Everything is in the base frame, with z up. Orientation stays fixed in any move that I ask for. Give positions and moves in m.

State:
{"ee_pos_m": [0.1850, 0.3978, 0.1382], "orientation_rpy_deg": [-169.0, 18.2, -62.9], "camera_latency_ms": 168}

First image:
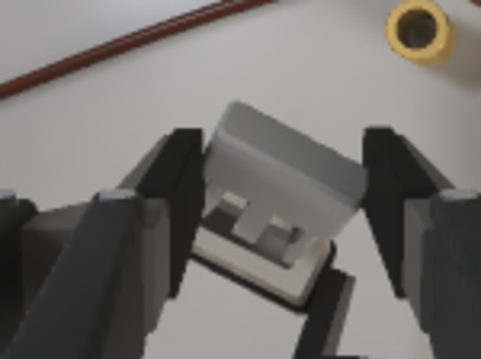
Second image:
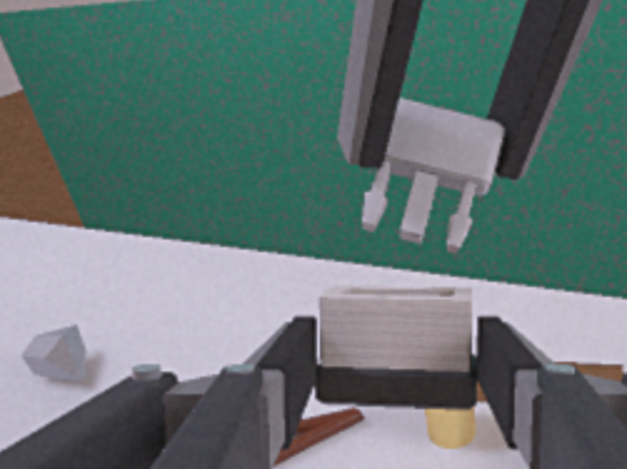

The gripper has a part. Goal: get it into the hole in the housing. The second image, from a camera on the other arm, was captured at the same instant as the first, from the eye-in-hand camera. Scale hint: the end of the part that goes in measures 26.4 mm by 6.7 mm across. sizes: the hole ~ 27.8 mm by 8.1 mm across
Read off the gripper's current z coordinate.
0.1382 m

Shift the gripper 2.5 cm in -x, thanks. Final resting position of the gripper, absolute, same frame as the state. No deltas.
[0.1600, 0.3978, 0.1382]
